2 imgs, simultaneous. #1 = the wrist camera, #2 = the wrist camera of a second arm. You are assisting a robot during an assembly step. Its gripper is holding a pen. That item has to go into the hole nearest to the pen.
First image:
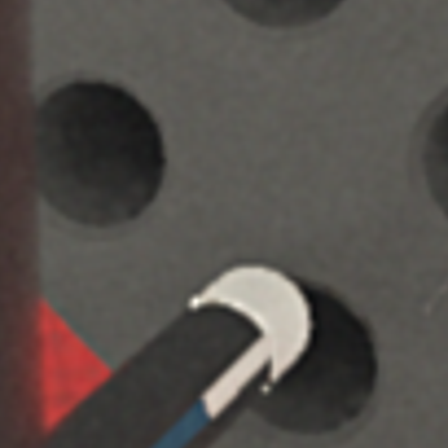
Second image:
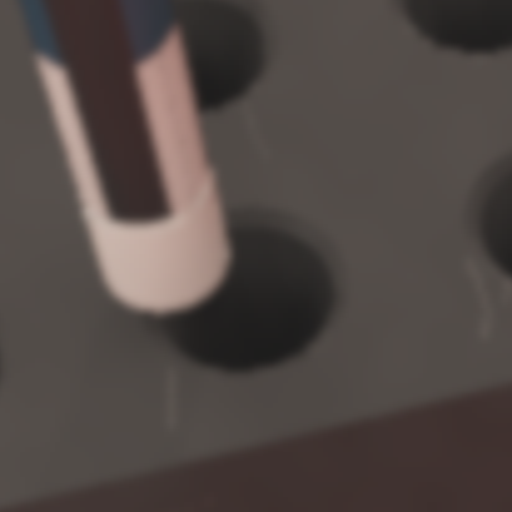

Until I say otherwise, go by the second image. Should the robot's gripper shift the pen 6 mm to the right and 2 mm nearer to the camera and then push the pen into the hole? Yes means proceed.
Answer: Yes. It's already straight, so go ahead.
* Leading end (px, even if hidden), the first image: (259, 315)
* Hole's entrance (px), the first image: (296, 364)
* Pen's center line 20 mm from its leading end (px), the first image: (192, 380)
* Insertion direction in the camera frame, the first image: [0.44, -0.19, 0.88]
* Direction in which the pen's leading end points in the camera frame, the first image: [0.44, -0.19, 0.88]
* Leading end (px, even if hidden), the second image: (167, 265)
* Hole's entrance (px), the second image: (245, 289)
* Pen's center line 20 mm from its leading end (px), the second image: (127, 115)
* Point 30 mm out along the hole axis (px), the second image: (196, 59)
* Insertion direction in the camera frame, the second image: [-0.05, 0.56, 0.83]
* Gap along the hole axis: 3 mm
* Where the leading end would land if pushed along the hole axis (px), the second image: (172, 284)
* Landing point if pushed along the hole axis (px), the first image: (268, 307)
